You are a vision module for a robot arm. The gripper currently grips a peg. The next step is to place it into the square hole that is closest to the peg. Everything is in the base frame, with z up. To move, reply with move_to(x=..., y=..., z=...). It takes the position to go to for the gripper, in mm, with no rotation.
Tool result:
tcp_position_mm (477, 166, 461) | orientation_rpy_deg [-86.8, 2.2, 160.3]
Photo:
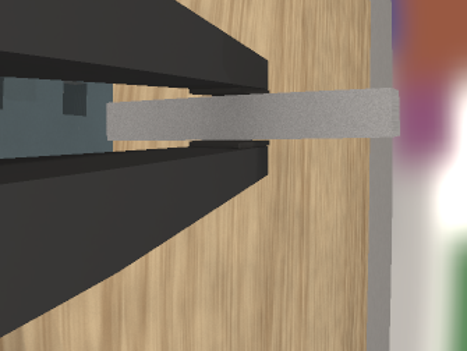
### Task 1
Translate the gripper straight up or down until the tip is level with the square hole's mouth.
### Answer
move_to(x=477, y=166, z=433)

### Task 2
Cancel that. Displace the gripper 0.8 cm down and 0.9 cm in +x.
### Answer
move_to(x=486, y=166, z=453)
